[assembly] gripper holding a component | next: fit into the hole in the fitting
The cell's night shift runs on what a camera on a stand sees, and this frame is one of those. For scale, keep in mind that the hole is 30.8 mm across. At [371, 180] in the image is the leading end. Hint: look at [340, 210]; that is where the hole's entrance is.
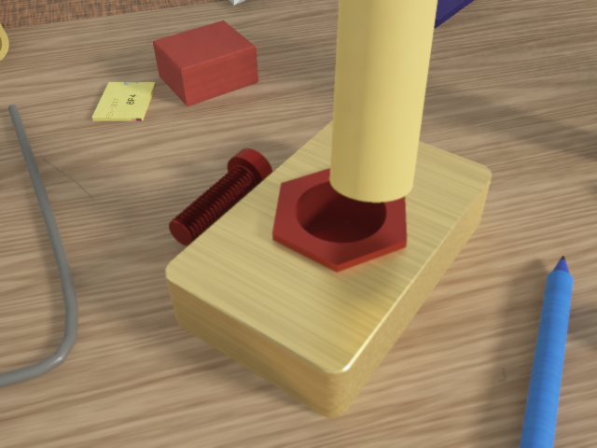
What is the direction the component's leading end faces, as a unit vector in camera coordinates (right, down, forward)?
[-0.02, 0.84, 0.54]
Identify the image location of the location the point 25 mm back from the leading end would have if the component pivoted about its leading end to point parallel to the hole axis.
[376, 112]
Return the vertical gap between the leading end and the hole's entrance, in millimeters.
18.5 mm
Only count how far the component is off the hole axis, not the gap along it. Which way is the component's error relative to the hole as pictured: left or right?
Right
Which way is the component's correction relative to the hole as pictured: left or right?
Left
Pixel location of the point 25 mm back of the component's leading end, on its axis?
[378, 103]
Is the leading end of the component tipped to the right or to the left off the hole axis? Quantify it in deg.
Left, 1°
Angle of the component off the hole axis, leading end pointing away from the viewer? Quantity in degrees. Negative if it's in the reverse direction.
-12
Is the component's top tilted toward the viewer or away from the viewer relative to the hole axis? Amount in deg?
Away, 12°
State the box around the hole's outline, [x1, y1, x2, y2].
[295, 180, 386, 242]
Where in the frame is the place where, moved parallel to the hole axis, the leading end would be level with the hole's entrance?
[367, 224]
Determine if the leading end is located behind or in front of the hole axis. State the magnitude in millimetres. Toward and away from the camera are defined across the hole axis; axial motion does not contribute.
In front, 6.0 mm
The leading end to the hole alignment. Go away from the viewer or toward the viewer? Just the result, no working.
Away
